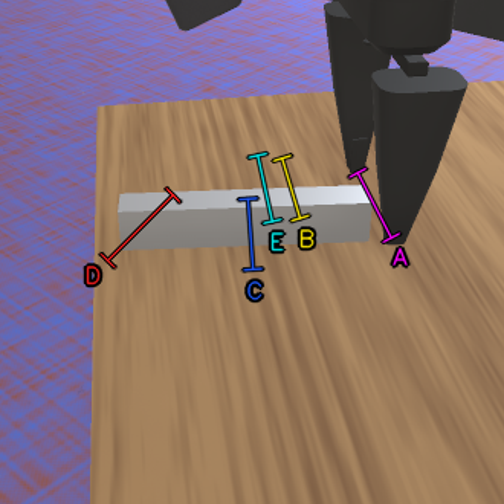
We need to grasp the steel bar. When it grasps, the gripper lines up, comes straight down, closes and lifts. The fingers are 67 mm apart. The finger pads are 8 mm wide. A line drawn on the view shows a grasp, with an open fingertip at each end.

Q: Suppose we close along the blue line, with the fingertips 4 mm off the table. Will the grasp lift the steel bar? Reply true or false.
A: true
